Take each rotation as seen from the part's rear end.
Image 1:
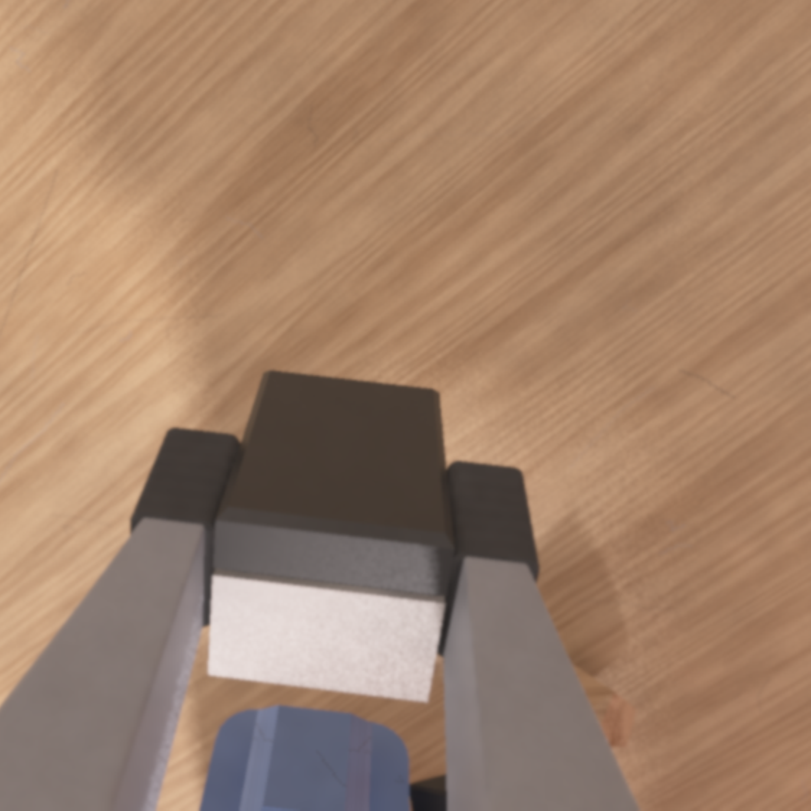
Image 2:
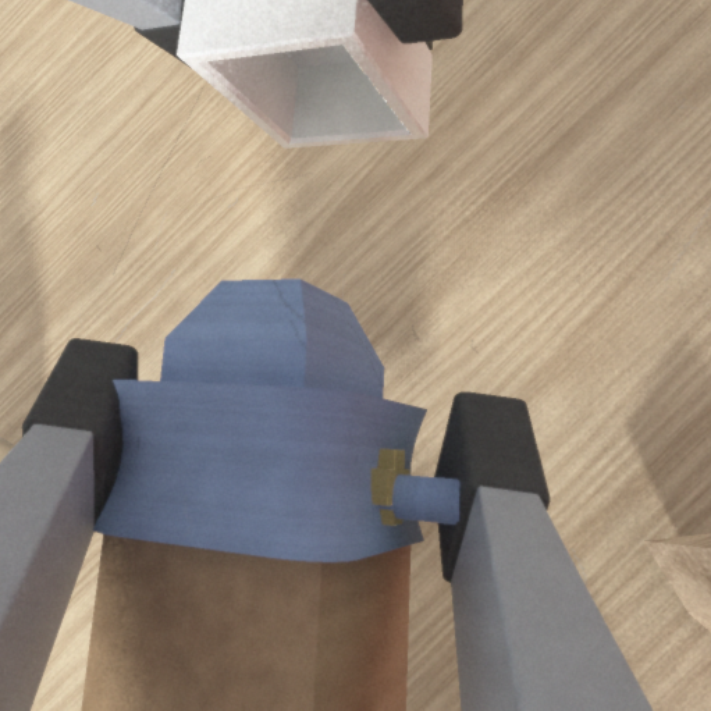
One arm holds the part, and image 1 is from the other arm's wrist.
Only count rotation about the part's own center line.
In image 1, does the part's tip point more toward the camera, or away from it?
toward

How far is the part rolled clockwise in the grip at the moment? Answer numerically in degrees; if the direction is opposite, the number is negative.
-24.7

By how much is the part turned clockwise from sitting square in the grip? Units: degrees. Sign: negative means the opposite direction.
-24.7
